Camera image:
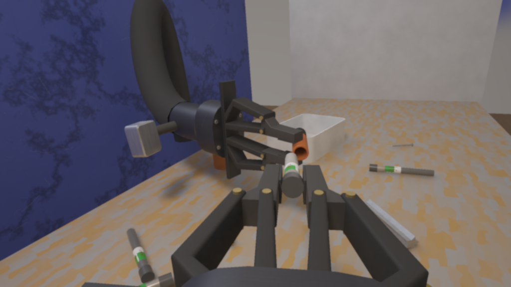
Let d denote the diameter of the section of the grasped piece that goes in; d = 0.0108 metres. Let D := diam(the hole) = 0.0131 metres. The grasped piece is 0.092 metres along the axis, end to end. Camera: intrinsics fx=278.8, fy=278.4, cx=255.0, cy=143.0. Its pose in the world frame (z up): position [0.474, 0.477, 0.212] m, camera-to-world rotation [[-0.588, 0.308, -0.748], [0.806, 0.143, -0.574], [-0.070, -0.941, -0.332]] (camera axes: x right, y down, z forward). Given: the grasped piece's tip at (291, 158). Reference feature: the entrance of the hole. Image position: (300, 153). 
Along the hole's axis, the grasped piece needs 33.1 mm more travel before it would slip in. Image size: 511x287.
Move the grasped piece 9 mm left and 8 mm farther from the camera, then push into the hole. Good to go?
No. That move goes the wrong way. Tilt the grasped piece's rear end 12 deg farther from the camera, pivoting on its tip. Move the grasped piece 9 mm right and 8 mm farther from the camera. Then push it straight in.
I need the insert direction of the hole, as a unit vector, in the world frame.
[-0.88, -0.48, 0.00]
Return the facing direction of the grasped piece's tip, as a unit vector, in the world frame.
[-0.85, -0.49, -0.22]
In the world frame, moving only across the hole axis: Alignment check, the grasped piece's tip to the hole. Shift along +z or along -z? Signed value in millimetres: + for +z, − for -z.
-8
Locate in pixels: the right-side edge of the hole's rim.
(307, 152)
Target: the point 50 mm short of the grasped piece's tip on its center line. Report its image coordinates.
(291, 170)
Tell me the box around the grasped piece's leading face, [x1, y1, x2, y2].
[285, 153, 296, 163]
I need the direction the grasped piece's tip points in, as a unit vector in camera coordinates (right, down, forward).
[0.12, -0.13, 0.98]
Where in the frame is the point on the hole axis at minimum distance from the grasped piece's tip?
(301, 166)
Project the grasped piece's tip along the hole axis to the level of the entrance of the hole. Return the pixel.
(291, 145)
